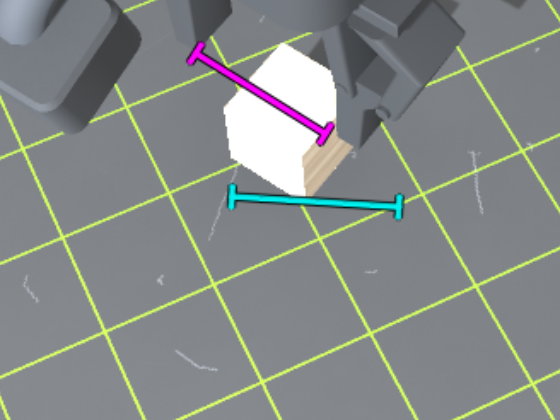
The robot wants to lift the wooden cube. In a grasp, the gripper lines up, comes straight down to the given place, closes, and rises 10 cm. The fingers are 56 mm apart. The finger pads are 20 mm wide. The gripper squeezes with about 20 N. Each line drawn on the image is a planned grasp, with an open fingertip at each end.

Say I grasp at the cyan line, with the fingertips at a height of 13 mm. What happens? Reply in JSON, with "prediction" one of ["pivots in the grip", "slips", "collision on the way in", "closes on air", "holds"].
{"prediction": "slips"}
